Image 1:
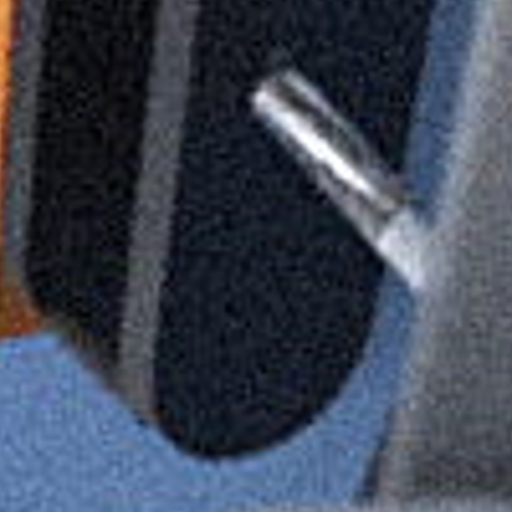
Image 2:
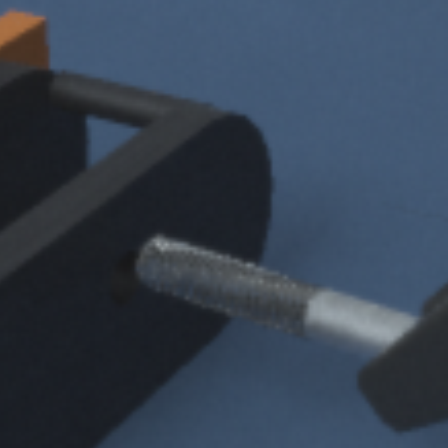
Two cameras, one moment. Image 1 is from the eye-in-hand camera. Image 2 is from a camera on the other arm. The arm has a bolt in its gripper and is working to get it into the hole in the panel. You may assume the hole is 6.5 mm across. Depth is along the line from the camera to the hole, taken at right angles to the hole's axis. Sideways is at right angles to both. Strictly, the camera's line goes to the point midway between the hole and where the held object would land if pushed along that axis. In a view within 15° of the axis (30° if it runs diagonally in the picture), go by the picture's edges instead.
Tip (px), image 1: [279, 94]
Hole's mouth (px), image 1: [284, 77]
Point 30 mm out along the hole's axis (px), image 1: [471, 210]
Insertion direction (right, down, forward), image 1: [-0.64, -0.48, 0.60]
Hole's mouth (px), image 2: [126, 278]
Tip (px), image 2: [153, 261]
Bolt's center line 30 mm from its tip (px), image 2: [371, 331]
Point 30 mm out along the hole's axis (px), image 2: [360, 342]
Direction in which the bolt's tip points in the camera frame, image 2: [-0.83, -0.23, 0.51]
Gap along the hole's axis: 4 mm
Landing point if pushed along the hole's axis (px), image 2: [125, 253]
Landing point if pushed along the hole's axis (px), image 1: [257, 79]
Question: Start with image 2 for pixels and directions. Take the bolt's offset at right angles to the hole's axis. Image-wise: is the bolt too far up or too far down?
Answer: Too far up
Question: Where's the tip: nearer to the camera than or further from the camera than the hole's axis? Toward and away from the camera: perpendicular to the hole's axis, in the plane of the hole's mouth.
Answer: Nearer
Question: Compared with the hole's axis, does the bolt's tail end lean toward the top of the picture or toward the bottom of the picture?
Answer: Down
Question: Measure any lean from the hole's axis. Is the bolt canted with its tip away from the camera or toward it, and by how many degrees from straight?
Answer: Tip away from the camera, 8.3°
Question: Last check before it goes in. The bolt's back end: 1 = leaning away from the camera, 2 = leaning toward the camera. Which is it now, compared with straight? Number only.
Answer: 2
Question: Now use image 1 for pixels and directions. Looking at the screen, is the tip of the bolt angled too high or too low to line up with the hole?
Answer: Too high
